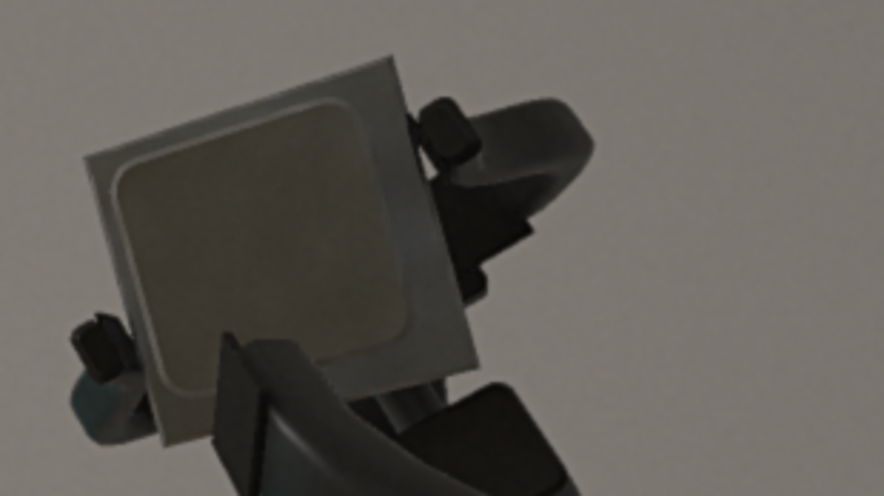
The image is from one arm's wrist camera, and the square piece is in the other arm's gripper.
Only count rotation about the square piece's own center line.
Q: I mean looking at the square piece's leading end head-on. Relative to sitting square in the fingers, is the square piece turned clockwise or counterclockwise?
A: Clockwise

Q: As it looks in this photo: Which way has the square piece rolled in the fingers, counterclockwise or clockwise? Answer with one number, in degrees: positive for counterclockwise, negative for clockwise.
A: -16

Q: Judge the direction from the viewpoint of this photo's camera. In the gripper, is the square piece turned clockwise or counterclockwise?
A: Clockwise

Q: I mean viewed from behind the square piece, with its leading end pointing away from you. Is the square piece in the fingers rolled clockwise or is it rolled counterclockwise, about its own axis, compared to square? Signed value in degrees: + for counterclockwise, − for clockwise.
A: 16
